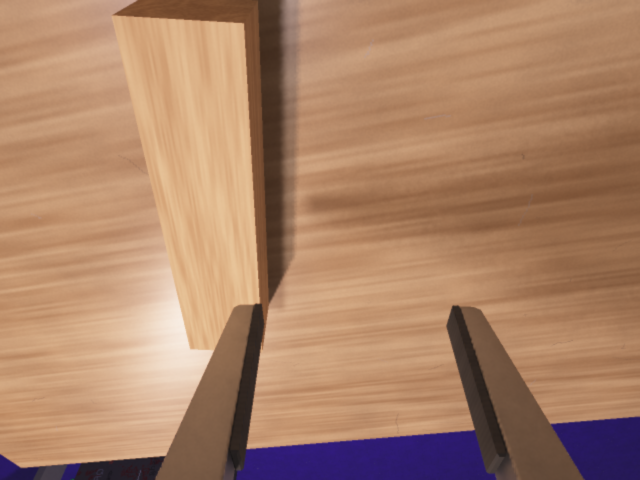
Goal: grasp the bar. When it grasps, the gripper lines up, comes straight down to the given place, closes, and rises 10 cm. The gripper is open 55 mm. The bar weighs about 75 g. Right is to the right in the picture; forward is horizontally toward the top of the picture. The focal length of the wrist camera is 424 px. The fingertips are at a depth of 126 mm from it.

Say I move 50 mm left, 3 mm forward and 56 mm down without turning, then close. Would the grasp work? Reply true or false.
true
